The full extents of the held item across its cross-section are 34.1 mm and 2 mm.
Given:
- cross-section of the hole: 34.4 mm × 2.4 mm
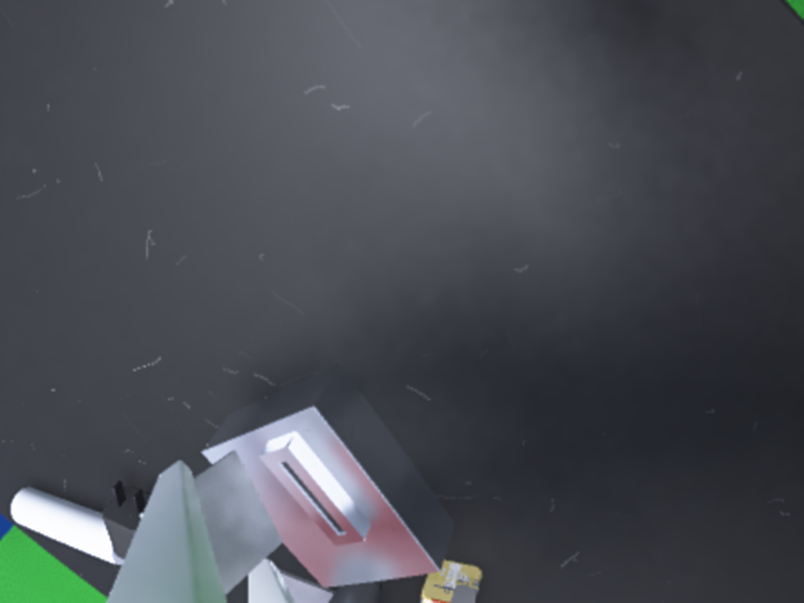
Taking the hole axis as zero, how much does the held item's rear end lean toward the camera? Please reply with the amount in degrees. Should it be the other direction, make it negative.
9
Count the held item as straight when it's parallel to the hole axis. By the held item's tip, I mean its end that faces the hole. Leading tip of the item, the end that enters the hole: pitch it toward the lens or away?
Toward the lens
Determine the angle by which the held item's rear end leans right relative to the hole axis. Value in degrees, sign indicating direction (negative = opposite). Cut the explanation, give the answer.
-14
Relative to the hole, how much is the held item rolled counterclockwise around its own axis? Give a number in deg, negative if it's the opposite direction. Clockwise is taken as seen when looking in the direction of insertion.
-2
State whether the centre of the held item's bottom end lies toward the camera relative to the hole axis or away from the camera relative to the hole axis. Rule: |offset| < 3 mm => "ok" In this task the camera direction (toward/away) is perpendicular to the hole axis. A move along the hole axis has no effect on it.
ok
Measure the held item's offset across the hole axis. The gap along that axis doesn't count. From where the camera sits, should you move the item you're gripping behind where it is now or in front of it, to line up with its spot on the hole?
Behind
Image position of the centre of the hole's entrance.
[313, 499]
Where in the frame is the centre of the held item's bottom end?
[257, 497]
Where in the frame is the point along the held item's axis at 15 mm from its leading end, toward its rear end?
[228, 520]
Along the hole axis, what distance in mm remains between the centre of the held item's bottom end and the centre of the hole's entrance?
11.7 mm
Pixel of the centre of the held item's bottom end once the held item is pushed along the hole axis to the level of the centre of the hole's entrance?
[273, 472]
